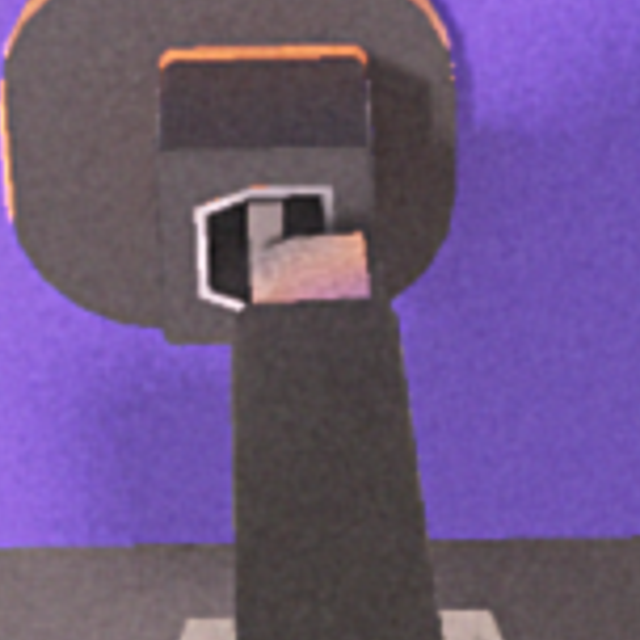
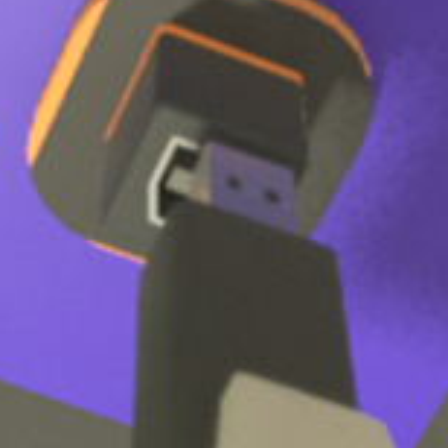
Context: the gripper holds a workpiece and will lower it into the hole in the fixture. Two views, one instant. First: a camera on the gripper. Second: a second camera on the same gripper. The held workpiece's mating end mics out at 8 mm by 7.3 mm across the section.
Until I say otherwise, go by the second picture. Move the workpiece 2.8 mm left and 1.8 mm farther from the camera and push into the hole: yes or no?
Yes. It's already straight, so go ahead.
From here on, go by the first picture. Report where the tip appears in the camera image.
[308, 287]
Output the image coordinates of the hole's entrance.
[266, 251]
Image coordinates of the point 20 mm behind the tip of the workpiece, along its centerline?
[323, 478]
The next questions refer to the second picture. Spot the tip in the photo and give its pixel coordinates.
[234, 187]
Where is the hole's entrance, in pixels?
[203, 194]
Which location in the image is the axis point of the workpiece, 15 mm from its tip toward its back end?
[239, 289]
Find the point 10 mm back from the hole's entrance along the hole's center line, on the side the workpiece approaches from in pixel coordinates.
[203, 261]
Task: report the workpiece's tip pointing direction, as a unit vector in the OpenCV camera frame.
[0.01, -0.38, 0.93]
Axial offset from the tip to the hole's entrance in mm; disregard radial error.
1.6 mm
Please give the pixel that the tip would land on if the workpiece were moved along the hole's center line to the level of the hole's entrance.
[234, 177]
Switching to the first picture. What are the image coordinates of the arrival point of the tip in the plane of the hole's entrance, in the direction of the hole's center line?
[308, 273]
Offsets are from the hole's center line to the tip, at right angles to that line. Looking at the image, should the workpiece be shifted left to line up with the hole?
Yes
